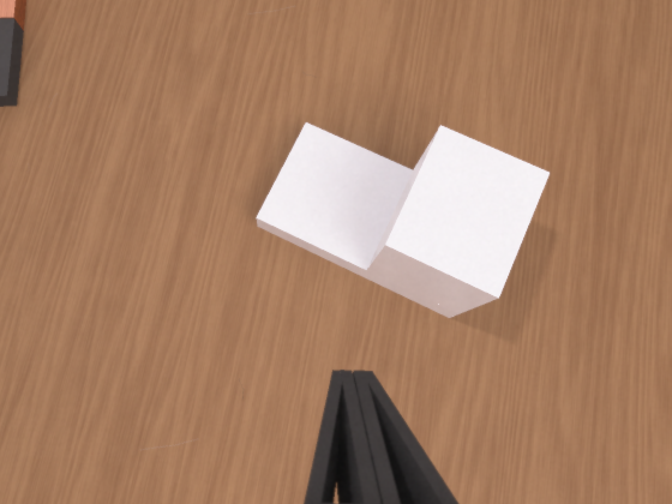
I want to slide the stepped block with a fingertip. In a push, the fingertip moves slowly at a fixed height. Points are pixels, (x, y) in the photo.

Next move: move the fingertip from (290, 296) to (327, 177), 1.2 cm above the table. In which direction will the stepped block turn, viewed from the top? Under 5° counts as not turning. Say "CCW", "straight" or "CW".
CW
